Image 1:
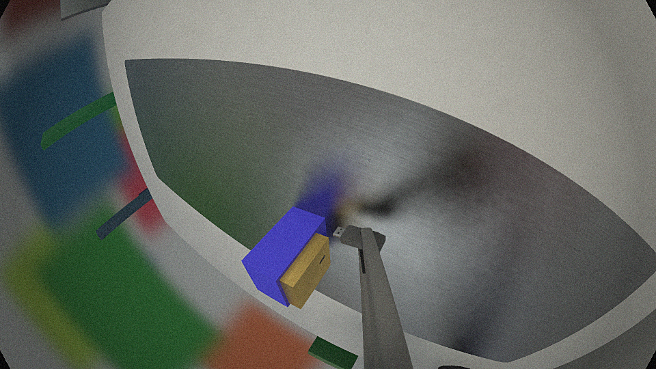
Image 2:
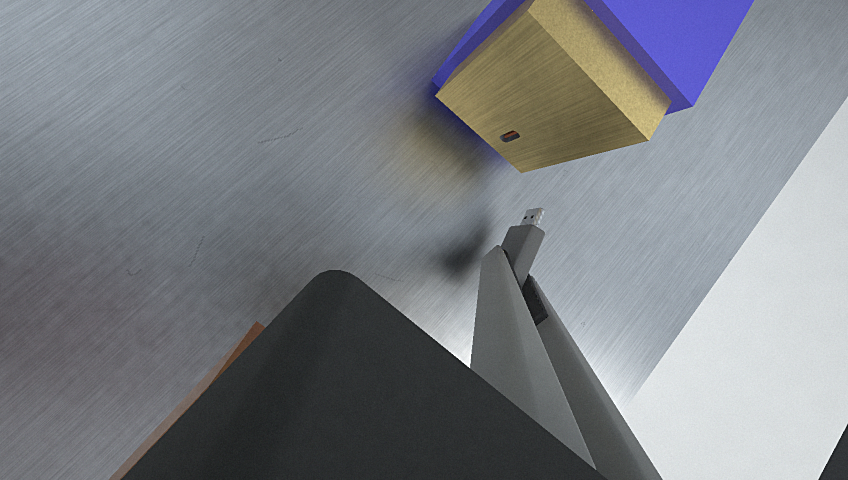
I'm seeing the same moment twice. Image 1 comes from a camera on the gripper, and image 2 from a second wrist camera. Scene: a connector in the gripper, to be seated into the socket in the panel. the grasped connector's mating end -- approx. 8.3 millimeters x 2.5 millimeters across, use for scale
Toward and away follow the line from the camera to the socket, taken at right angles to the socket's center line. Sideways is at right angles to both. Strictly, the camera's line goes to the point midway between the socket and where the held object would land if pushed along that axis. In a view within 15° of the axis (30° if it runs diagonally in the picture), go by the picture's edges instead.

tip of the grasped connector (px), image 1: [335, 231]
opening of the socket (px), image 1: [322, 259]
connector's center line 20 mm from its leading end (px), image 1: [362, 238]
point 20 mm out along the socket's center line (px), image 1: [346, 269]
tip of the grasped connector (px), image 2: [535, 210]
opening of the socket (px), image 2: [509, 136]
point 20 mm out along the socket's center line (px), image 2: [471, 193]
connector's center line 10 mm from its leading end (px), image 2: [523, 237]
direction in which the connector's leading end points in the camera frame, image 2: [0.44, -0.88, 0.18]
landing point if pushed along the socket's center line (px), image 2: [546, 194]
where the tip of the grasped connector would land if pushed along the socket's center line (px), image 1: [327, 228]

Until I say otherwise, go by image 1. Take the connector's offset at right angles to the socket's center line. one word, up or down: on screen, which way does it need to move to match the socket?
down

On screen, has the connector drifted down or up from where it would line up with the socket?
Up

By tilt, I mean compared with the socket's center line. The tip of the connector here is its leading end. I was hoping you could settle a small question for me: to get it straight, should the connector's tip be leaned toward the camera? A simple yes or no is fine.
Yes

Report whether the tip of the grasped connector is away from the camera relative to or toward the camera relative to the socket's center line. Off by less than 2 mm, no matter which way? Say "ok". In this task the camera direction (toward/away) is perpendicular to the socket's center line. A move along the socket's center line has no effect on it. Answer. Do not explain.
toward

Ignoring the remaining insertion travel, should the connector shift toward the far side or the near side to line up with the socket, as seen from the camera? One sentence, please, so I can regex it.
It should shift toward the far side.

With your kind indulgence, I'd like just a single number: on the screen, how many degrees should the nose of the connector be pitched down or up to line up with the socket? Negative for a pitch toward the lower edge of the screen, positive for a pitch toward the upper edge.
+2°

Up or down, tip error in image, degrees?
Down 2°

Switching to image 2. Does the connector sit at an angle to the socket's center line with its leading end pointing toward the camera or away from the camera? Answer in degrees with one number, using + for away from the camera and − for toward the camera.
-1
